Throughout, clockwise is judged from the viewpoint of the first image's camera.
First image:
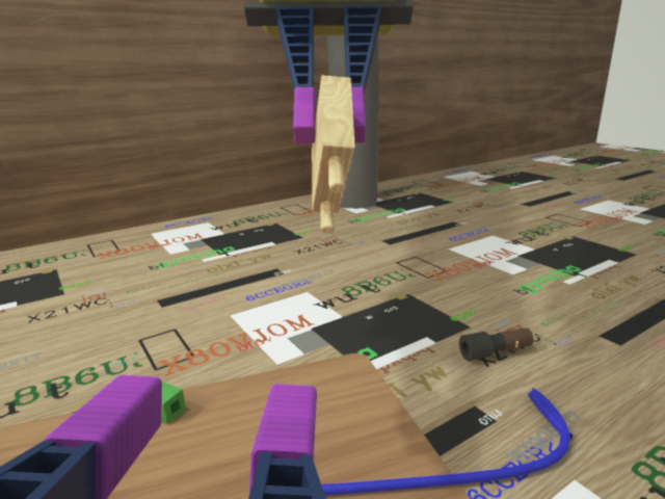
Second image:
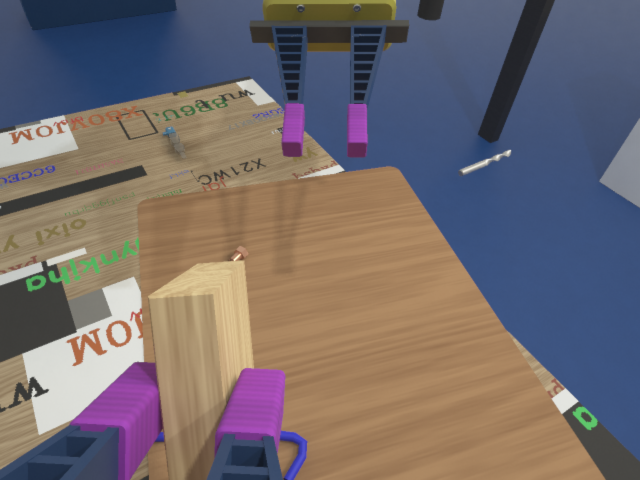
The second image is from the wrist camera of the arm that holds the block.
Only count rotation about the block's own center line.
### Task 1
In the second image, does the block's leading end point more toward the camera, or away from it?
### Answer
away
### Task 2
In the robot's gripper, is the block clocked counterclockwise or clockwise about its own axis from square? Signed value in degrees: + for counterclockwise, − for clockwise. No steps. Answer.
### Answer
-8
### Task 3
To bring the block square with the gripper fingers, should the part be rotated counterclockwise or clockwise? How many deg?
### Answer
8 deg counterclockwise
